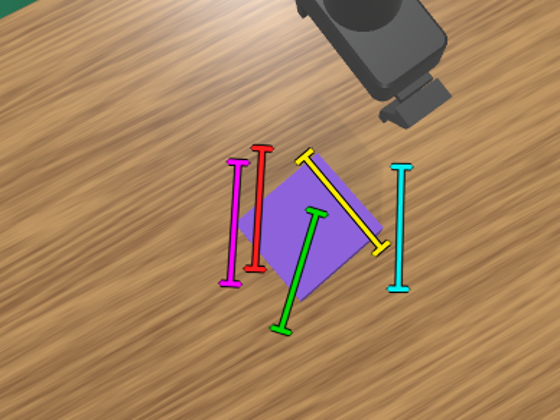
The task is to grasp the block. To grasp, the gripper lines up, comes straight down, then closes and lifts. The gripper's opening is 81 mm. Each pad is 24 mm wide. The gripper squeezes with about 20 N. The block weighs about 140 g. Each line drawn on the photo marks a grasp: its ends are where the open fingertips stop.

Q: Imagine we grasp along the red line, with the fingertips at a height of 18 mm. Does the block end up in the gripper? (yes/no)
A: no
